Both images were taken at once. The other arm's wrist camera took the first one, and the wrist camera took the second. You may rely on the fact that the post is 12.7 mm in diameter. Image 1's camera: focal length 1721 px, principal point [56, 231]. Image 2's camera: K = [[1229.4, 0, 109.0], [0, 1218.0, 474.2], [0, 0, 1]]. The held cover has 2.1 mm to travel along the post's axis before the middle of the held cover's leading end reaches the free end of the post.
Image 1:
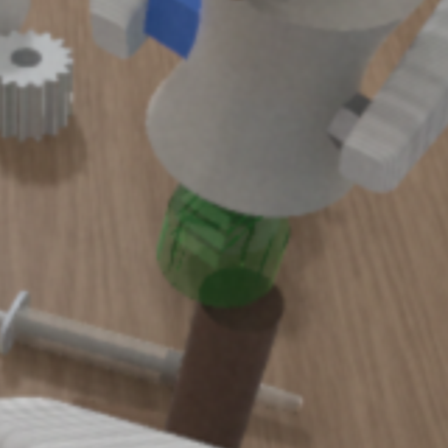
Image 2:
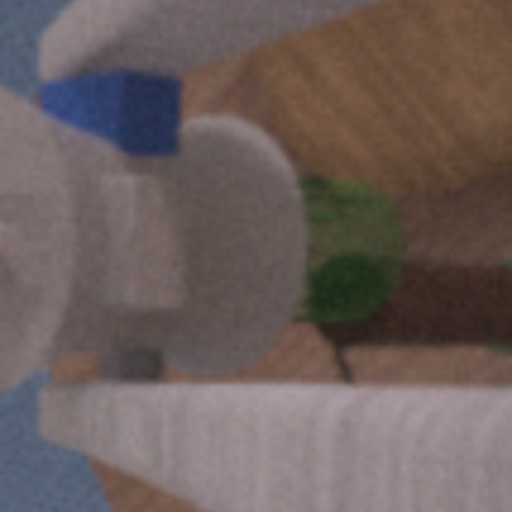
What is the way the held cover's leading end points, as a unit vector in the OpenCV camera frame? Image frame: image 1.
[-0.13, 0.66, 0.74]

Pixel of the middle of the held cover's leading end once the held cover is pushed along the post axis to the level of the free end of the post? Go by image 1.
[213, 270]

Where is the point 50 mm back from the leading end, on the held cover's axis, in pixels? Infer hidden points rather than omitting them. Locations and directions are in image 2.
[49, 244]

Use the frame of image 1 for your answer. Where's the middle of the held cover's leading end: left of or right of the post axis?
Left

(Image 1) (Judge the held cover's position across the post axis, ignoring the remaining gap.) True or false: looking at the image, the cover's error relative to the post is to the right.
False

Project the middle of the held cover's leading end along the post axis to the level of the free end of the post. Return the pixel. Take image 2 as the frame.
[358, 253]

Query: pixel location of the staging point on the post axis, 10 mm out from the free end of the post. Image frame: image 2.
[297, 299]

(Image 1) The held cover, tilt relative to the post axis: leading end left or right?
Left

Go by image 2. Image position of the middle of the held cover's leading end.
[348, 252]

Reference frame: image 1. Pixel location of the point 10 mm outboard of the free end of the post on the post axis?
[254, 254]

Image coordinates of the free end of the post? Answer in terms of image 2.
[346, 300]

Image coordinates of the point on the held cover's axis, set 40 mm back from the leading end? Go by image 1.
[277, 62]

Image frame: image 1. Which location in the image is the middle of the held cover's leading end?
[216, 261]

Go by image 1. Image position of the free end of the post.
[241, 299]

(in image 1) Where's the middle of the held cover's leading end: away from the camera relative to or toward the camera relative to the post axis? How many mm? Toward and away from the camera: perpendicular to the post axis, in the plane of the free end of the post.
Away, 4.1 mm

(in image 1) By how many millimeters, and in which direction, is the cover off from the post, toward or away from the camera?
4.1 mm away from the camera

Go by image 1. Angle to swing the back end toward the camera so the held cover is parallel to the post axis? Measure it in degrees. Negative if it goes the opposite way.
-0.7

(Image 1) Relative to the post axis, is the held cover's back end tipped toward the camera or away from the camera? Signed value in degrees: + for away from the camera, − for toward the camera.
-0.7

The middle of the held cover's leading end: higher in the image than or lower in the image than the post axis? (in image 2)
Higher

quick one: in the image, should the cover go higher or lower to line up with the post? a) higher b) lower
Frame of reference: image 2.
b
